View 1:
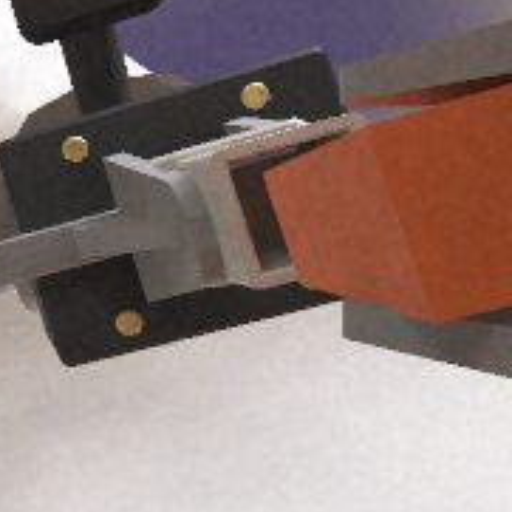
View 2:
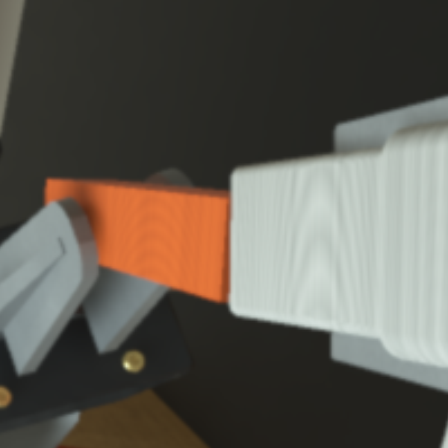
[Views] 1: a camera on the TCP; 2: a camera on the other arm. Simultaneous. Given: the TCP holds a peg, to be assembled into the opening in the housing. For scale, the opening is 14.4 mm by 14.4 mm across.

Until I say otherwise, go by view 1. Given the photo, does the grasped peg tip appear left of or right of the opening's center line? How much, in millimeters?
1.7 mm right
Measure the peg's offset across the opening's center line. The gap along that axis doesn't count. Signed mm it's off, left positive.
-1.7 mm
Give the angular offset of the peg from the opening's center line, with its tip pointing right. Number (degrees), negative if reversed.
6
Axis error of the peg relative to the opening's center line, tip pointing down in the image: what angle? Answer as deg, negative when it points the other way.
1
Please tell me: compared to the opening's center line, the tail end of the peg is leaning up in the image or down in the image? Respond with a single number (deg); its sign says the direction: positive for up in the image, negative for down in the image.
1
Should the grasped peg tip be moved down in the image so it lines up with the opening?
no
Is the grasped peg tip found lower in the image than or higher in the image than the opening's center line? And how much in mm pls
1.2 mm lower
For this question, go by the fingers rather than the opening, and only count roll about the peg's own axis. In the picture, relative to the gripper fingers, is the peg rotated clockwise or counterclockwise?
It's rotated counterclockwise.
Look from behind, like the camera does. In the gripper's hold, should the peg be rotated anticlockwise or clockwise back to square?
It should be rotated clockwise by 16 degrees.
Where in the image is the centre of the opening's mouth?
(306, 201)
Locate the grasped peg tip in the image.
(344, 211)
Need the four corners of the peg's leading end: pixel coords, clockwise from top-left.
(262, 173), (390, 136), (431, 251), (300, 284)
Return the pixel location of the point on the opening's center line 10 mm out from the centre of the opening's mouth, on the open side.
(327, 200)
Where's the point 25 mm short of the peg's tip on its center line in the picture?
(385, 206)
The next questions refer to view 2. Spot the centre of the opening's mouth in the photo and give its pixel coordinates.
(305, 241)
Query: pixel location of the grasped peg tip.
(274, 251)
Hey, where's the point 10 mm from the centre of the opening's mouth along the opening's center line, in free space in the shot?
(263, 241)
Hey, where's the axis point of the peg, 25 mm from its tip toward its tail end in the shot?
(184, 234)
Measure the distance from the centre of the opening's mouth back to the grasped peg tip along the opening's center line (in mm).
10.4
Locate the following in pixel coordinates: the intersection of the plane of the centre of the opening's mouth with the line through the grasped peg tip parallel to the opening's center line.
(319, 252)
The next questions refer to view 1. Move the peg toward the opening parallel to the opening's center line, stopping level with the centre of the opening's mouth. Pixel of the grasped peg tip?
(321, 211)
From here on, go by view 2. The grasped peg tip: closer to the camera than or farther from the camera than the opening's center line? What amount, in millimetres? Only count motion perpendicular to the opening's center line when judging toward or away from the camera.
1.7 mm farther
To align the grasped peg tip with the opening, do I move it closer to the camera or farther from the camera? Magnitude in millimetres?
1.7 mm closer
